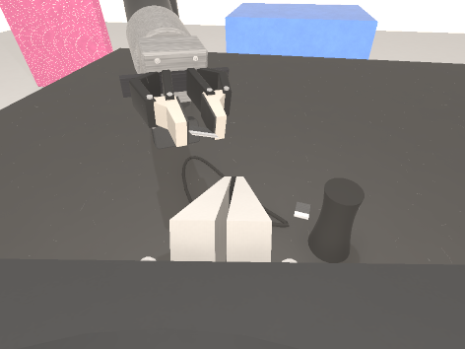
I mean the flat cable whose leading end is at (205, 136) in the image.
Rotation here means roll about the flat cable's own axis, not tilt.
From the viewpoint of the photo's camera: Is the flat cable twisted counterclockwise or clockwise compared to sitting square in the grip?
clockwise
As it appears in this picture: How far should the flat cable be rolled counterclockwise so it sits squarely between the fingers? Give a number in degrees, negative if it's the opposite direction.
18
